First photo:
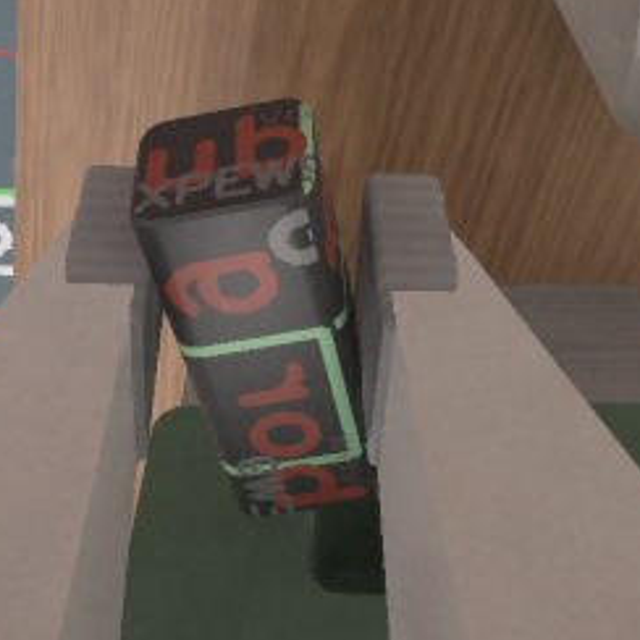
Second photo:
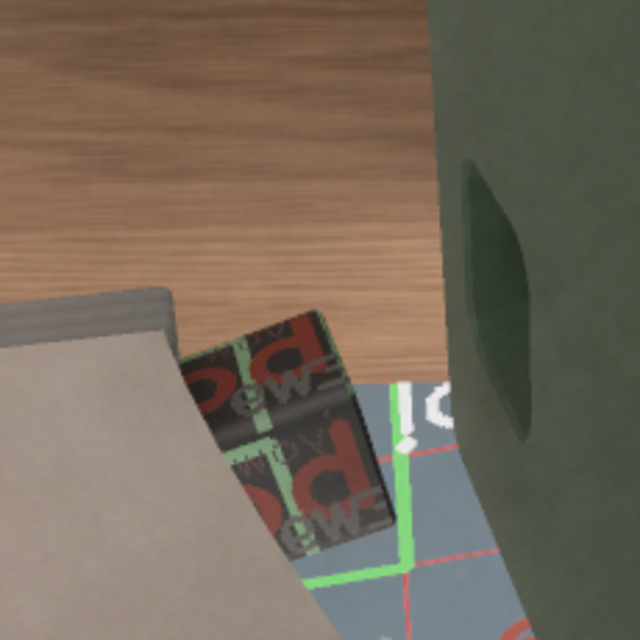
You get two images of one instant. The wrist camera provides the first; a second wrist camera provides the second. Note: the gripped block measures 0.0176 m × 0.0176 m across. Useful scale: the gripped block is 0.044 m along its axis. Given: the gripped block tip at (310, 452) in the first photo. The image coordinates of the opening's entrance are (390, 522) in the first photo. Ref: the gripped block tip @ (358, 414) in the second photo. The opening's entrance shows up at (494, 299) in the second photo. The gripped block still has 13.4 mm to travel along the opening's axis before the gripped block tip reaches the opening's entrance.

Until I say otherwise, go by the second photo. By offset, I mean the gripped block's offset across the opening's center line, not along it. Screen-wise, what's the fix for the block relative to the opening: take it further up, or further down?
Take it further up on the screen.
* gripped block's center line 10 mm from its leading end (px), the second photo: (260, 449)
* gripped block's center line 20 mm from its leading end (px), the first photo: (274, 332)
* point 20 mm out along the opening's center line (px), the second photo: (276, 343)
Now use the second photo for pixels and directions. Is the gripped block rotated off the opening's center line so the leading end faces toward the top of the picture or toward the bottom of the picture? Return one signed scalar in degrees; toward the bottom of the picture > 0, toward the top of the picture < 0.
-9
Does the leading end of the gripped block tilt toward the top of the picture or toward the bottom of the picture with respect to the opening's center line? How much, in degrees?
9° up
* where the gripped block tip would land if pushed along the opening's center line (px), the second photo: (498, 386)
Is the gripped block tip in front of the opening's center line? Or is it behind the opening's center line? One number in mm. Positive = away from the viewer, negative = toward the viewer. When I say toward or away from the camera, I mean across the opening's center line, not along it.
5
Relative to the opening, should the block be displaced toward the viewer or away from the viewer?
Toward the viewer
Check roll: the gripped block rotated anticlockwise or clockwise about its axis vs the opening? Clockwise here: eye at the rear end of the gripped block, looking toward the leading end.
anticlockwise
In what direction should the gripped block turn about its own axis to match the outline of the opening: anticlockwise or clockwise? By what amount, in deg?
4° clockwise
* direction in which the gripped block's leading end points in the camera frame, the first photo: [0.19, 0.75, 0.63]
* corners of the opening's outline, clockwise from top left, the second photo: (460, 145), (527, 258), (529, 457), (468, 331)
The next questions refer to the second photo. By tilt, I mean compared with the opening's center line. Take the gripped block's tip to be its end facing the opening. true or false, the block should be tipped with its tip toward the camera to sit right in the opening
false
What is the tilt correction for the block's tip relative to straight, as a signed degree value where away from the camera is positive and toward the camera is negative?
+3°
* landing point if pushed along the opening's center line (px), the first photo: (315, 525)
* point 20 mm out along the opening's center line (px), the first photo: (391, 409)
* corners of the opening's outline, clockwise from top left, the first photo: (311, 461), (467, 460), (479, 590), (306, 590)
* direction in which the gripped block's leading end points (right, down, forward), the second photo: [0.93, -0.33, -0.14]
